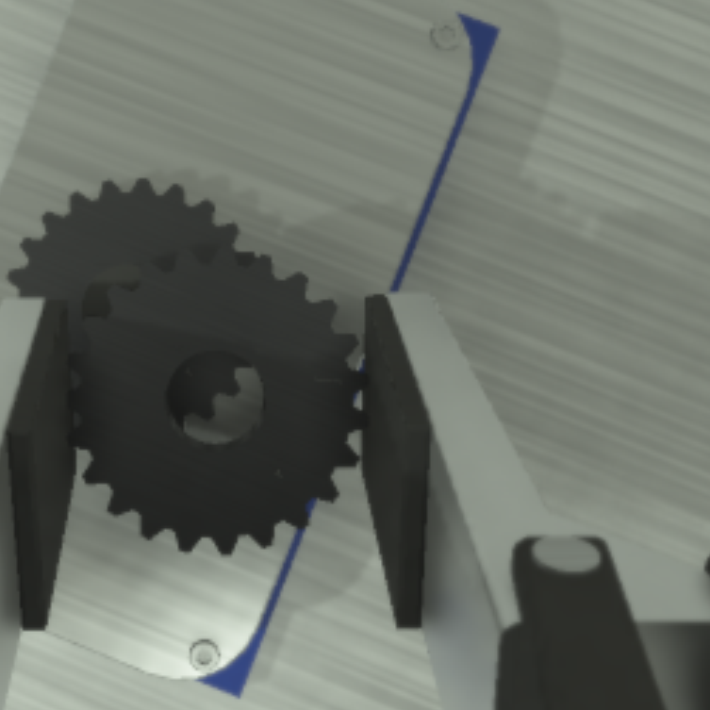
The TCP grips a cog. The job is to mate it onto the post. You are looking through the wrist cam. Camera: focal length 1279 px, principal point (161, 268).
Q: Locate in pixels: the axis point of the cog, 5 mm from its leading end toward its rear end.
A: (215, 398)

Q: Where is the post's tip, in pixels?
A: (126, 310)

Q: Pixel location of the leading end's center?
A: (215, 395)

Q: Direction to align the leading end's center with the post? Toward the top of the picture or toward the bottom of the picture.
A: up

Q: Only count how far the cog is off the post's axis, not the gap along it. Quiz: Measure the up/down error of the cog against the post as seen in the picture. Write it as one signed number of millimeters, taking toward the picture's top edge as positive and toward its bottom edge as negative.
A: -10.1 mm

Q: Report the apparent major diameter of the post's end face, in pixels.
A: 91

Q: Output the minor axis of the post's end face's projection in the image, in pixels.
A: 90

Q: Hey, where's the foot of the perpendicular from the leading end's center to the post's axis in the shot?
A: (125, 310)

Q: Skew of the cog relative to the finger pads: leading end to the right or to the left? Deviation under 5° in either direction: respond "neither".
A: neither

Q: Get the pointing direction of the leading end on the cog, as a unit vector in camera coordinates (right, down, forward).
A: [0.04, 0.03, 1.00]

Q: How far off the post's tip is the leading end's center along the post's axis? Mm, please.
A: Hard to tell from nearly end-on: roughly 0 to 7 mm. A look from the side would settle it.

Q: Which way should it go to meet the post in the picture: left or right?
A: Left

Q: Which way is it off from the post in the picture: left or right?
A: Right

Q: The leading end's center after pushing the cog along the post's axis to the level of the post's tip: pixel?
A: (215, 394)

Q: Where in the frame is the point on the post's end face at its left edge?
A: (81, 310)
